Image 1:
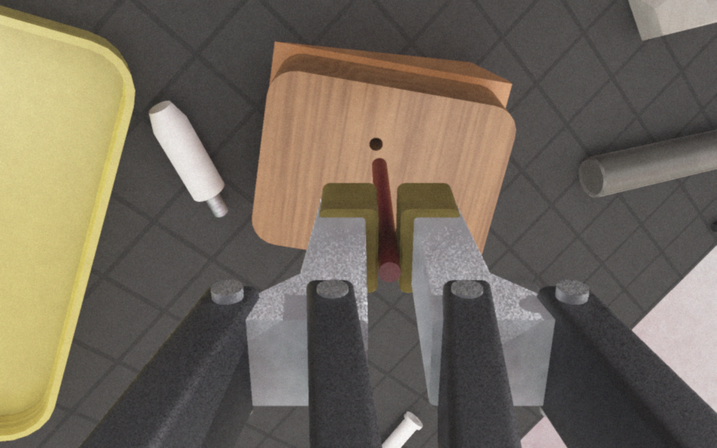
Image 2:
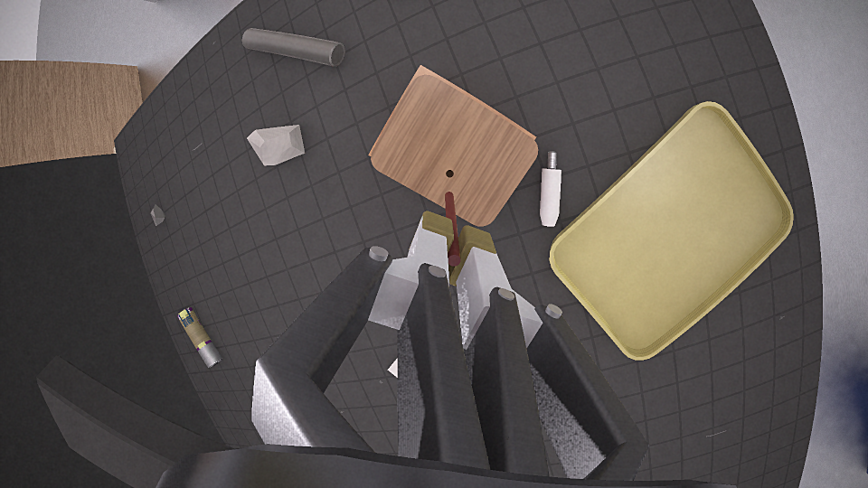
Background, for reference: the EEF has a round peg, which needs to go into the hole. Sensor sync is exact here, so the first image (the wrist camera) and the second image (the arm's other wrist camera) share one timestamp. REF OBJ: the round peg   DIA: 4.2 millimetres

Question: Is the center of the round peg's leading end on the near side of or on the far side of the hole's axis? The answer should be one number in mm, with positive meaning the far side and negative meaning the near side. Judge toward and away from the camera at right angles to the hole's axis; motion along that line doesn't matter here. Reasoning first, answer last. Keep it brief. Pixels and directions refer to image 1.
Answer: Image 1: tip at [379, 165], hole at [376, 144]
Image 2: tip at [449, 195], hole at [449, 173]
Let g be the gap along the axis, d the offset away from image 1's camera, and s the offset to the right in image 1
s ≈ 0.5 mm
In image 1 it looks 5.9 mm out along the axis: 0.31 g + 0.95 d = 5.9
In image 2 it looks 10.5 mm out along the axis: 0.25 g - 0.88 d - 0.42 s = 10.5
Solving: g = 30.1 mm, d = -3.6 mm
Final answer: -3.6
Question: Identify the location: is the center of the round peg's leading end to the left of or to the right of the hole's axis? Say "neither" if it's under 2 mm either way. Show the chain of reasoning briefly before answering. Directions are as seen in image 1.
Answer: Tip at [379, 165], hole at [376, 144]
Gap along the axis ≈ 30.6 mm
Pushed straight in, it lands at [376, 133]
Its miss has a component of 1.5 px right
Scale that way ≈ 3.12 px/mm
Offset = 1.5 / 3.12 = 0.5 mm
Final answer: neither
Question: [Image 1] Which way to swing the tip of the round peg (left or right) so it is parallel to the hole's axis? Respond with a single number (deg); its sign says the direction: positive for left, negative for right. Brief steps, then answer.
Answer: Tip at [379, 165]
50 mm back along its center line: [386, 238]
If it were straight, that would be at [386, 244]
The difference has a component of 0.9 px right
At about 4.76 px/mm, that's 0.9 / 4.76 = 0.2 mm
Its tail end leans asin(0.2 / 50) = 0° that way
Final answer: 0
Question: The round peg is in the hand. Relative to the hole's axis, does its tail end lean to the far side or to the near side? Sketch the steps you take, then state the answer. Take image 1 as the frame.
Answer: Tip at [379, 165]
50 mm back along its center line: [386, 238]
If it were straight, that would be at [386, 244]
The difference has a component of 5.8 px to the near side
At about 4.27 px/mm, that's 5.8 / 4.27 = 1.4 mm
Its tail end leans asin(1.4 / 50) = 2° that way, so its tip points to the far side
Final answer: Near side
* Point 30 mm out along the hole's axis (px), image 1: [378, 176]
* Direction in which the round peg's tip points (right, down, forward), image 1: [0.00, -0.39, 0.92]
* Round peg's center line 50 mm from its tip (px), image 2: [452, 240]
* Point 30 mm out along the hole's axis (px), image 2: [452, 188]
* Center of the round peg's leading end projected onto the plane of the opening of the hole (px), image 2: [447, 179]
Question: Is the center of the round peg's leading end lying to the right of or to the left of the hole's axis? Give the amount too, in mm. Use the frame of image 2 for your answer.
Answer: Left, 1.5 mm
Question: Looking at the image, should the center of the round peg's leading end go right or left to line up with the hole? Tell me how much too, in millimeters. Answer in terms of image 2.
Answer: Right, 1.5 mm
